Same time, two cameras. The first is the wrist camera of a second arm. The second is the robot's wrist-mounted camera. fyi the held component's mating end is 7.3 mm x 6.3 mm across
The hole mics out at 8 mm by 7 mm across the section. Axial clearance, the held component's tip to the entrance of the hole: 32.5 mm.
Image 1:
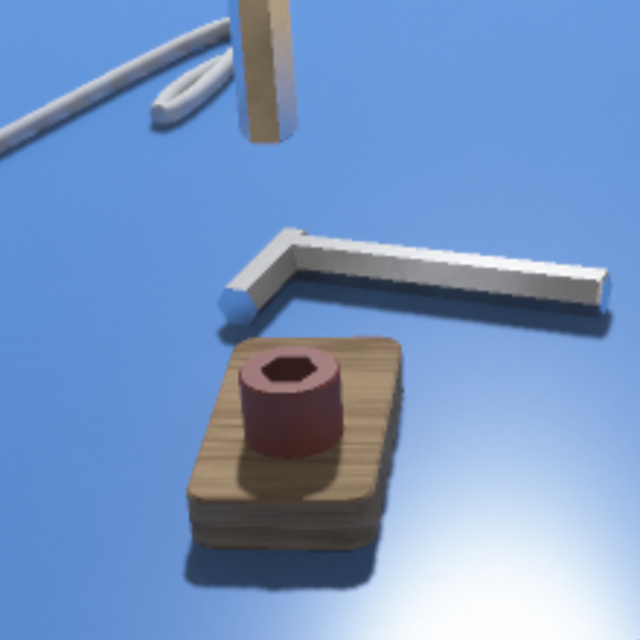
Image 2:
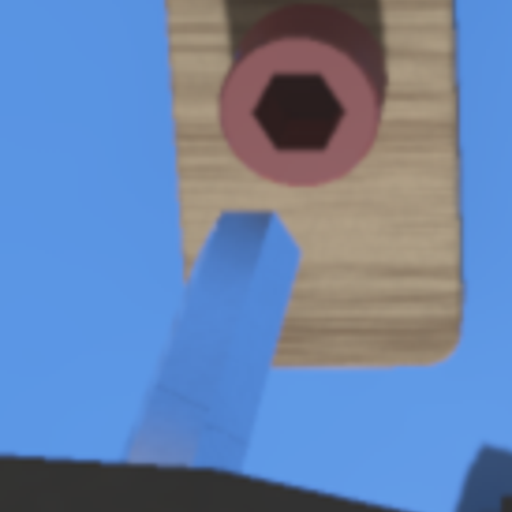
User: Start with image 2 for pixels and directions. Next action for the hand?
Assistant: It's lined up and straight, so slide it straight in.
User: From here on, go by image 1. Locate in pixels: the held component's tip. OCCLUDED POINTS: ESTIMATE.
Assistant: (269, 135)
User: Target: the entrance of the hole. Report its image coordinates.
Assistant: (288, 369)
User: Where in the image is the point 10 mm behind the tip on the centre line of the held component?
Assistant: (262, 54)
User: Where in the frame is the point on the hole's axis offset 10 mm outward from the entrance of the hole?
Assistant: (283, 300)
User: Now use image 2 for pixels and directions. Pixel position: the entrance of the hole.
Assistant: (298, 112)
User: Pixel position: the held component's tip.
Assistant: (251, 250)
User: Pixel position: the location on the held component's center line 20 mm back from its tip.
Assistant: (212, 367)
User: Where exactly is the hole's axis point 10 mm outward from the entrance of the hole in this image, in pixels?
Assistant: (285, 151)
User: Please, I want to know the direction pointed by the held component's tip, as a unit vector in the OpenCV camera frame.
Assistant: [0.00, -0.32, 0.95]
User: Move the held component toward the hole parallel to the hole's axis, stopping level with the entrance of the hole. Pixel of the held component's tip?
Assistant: (298, 109)
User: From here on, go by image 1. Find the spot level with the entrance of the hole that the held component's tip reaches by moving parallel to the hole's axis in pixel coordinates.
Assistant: (288, 369)
